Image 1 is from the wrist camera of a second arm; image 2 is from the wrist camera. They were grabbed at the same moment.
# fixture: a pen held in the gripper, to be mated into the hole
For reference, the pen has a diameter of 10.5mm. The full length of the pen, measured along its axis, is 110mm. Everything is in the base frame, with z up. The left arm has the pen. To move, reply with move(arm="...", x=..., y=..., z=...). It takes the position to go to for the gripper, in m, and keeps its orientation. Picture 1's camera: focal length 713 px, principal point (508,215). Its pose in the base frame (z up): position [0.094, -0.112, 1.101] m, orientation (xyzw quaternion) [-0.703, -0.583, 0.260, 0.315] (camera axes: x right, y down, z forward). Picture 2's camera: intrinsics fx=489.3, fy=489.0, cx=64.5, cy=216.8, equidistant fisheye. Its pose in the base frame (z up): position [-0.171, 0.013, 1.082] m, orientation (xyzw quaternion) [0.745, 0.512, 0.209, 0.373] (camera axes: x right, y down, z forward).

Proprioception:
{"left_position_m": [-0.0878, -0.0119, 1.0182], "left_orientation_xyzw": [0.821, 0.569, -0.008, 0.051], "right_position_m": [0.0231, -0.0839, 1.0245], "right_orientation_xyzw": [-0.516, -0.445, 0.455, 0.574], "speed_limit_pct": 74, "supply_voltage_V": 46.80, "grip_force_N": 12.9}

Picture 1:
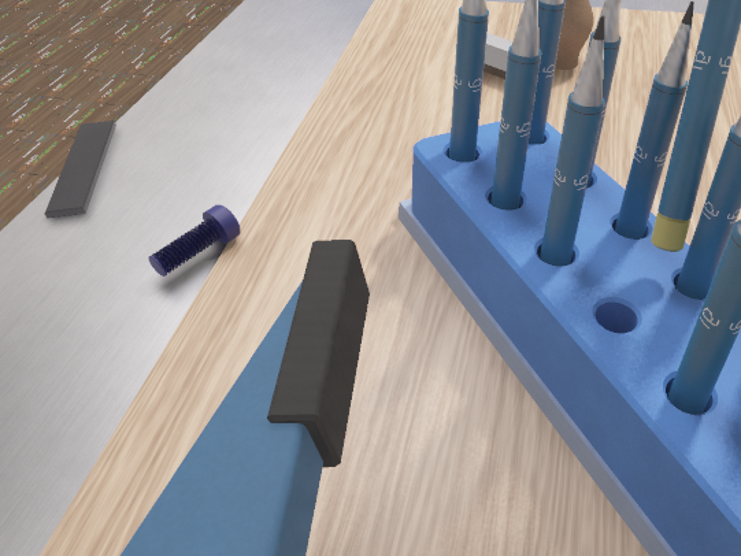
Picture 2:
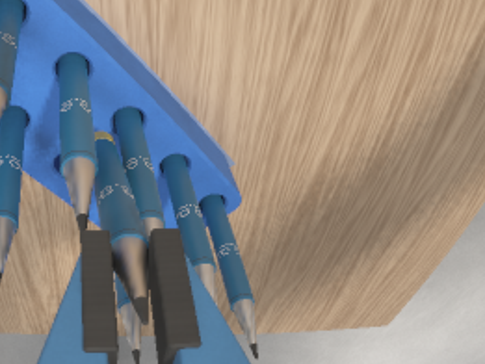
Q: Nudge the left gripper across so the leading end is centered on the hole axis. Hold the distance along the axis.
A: move(arm="left", x=-0.0723, y=-0.0305, z=1.0210)
